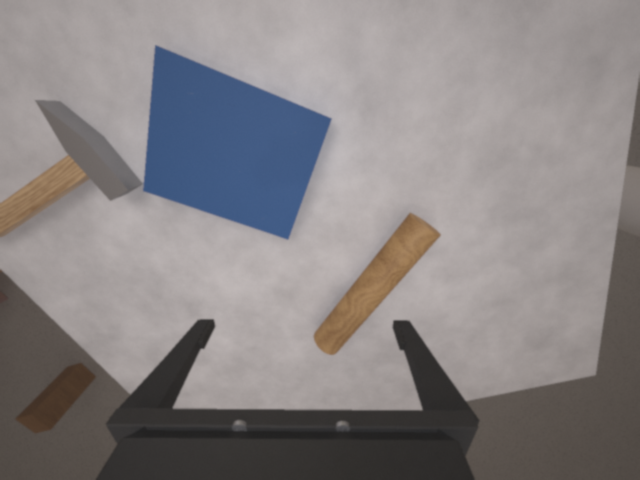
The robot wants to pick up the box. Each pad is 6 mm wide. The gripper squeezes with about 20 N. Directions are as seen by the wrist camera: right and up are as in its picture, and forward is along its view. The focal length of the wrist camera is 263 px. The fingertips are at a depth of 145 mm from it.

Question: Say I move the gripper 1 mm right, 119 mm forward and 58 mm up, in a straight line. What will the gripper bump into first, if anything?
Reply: Nothing

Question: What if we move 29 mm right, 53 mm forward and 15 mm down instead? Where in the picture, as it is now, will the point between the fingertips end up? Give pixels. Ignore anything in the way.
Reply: (346, 320)

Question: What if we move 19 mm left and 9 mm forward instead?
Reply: (272, 317)

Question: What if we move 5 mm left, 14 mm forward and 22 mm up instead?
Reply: (296, 279)

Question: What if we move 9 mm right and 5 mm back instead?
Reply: (320, 325)

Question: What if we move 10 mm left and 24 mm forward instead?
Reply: (290, 311)

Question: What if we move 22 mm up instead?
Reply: (303, 283)

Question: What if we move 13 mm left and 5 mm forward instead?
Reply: (282, 319)

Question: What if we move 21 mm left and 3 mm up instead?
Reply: (266, 317)
